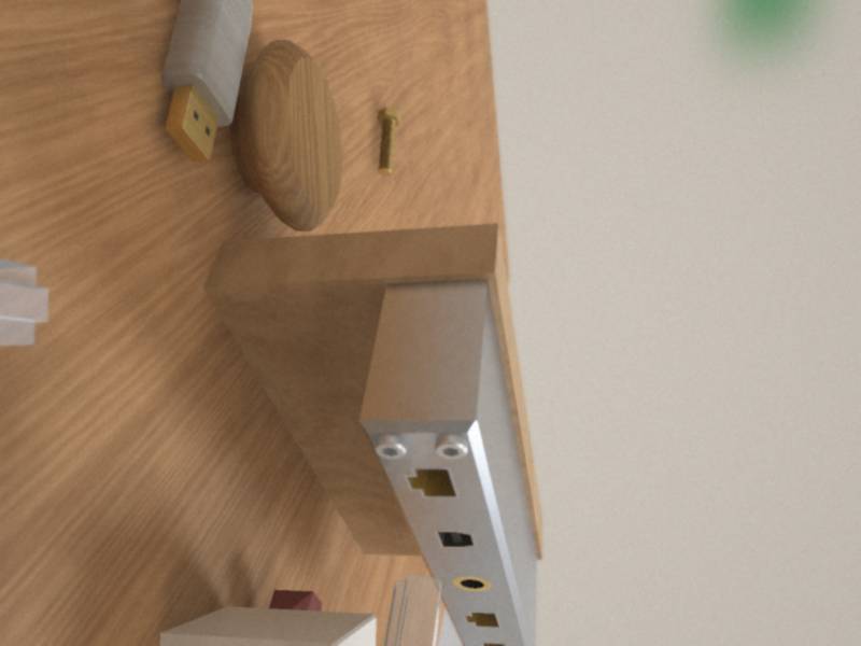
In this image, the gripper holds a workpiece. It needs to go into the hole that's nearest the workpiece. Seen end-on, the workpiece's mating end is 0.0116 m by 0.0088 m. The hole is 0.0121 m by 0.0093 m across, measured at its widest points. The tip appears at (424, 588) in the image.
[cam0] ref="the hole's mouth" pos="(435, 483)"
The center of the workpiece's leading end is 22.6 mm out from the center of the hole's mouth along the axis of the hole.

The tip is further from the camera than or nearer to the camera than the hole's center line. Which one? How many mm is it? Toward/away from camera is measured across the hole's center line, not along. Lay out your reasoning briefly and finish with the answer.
Tip at (424, 588), hole at (435, 483)
Gap along the axis ≈ 22.6 mm
Pushed straight in, it lands at (436, 482)
Its miss has a component of 0.5 px nearer to the camera
Scale that way ≈ 2.23 px/mm
Offset = 0.5 / 2.23 = 0.2 mm
Final answer: Nearer, 0.2 mm

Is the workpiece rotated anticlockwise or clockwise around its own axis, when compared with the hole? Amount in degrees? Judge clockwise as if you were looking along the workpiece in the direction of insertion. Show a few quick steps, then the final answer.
Across its tip, its midline runs from (401, 585) to (446, 591)
Matched to the hole, that would run from (402, 587) to (446, 589)
So it's rolled about 10° clockwise
Final answer: Clockwise, 10°

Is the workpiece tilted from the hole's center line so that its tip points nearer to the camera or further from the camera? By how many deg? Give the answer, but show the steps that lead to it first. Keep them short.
Tip at (424, 588)
10 mm back along its center line: (416, 641)
If it were straight, that would be at (417, 642)
The difference has a component of 0.9 px nearer to the camera
At about 1.66 px/mm, that's 0.9 / 1.66 = 0.5 mm
Its tail end leans asin(0.5 / 10) = 3° that way, so its tip points further from the camera
Final answer: Further, 3°
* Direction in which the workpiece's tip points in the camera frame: [0.14, -0.72, 0.68]
